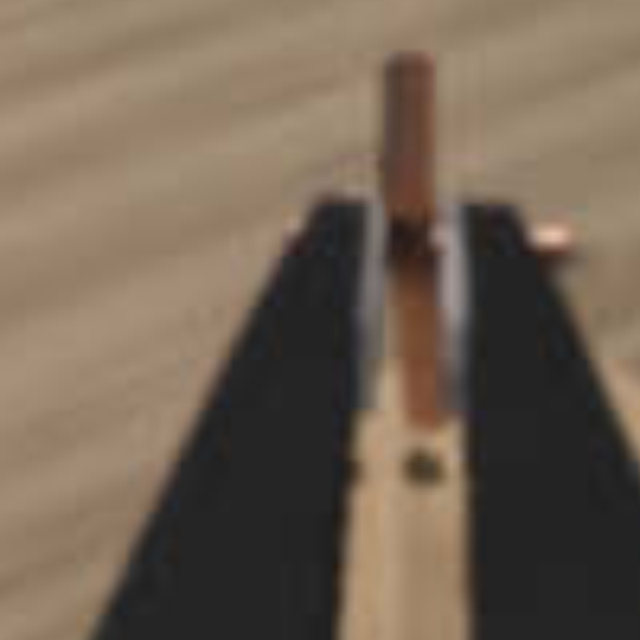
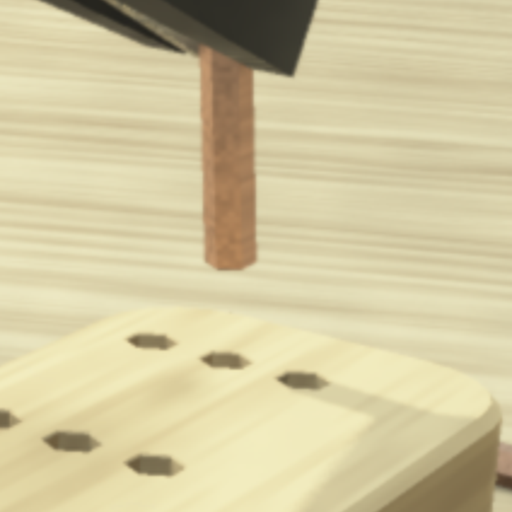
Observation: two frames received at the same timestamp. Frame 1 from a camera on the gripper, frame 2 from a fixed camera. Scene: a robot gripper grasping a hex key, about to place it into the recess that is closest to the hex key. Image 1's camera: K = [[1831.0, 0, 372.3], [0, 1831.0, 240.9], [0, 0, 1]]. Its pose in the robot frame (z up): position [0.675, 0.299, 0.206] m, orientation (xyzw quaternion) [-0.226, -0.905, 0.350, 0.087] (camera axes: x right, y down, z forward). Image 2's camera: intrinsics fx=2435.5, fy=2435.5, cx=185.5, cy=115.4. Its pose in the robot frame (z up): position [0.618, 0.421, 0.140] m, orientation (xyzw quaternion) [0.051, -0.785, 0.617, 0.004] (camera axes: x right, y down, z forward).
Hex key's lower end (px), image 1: (429, 413)
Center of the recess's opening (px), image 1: (426, 467)
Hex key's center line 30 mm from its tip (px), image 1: (407, 191)
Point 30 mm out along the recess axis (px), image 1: (434, 249)
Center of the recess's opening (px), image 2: (226, 360)
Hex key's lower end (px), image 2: (230, 264)
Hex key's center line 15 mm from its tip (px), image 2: (227, 99)
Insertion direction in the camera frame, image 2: [-0.07, 0.97, 0.24]
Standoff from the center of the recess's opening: 9.1 mm
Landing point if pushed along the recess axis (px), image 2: (223, 362)
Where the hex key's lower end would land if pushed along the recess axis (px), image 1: (426, 473)
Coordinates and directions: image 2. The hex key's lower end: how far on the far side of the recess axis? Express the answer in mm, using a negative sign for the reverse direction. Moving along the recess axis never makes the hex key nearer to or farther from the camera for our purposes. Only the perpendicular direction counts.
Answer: -0.6
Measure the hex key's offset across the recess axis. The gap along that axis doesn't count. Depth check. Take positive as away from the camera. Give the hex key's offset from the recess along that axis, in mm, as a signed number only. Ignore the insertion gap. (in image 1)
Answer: -0.7
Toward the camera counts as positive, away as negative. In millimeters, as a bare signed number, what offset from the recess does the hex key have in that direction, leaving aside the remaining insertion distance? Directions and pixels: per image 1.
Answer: 0.7
